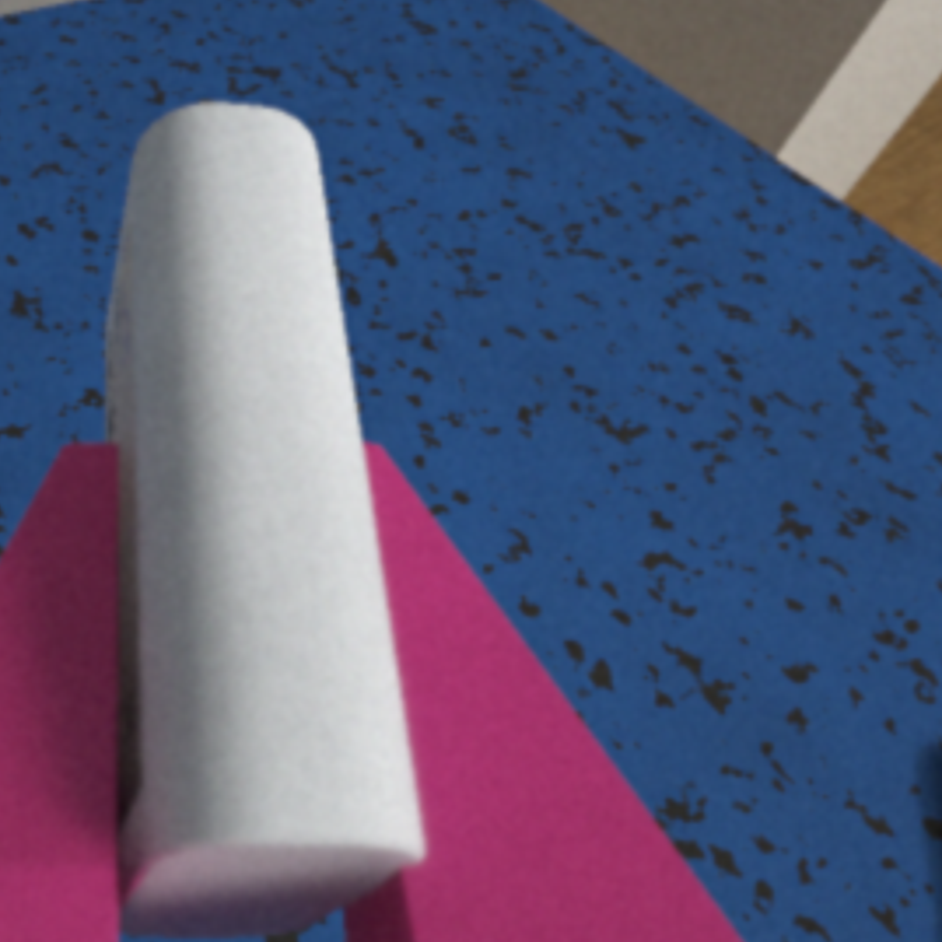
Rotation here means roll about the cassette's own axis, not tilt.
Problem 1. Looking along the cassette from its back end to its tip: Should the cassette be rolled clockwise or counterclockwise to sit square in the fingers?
Counterclockwise
